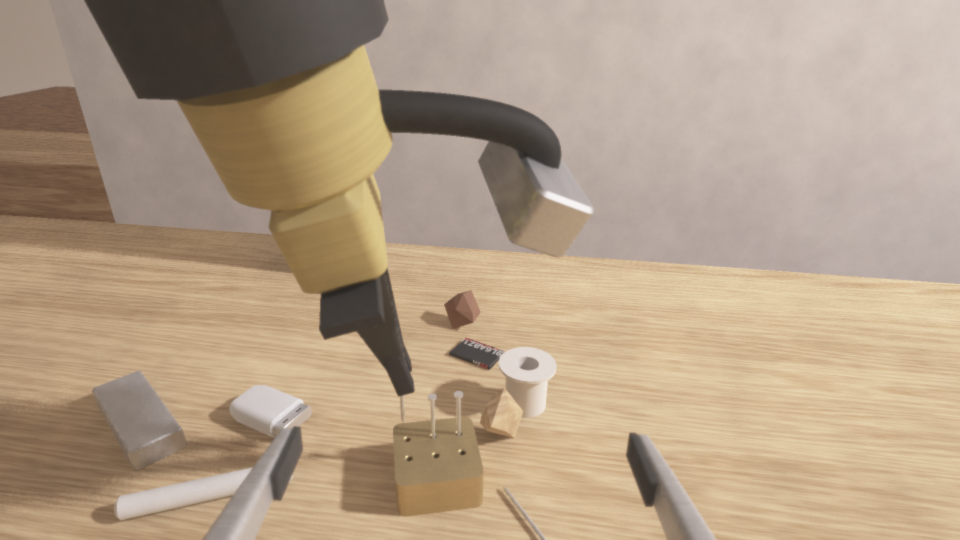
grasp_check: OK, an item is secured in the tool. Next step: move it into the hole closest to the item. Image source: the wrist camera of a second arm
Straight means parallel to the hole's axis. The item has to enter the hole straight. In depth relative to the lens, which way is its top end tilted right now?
Toward the lens
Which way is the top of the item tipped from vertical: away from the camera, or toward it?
toward
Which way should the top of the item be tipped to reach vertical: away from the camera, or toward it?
away
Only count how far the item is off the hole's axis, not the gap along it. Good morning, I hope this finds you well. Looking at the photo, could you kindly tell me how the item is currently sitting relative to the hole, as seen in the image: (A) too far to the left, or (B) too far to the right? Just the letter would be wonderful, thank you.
A
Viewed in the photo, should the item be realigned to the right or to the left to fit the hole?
Right
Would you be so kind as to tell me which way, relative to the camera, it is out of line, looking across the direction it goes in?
Away from the camera
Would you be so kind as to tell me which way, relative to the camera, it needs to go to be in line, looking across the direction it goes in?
Toward the camera
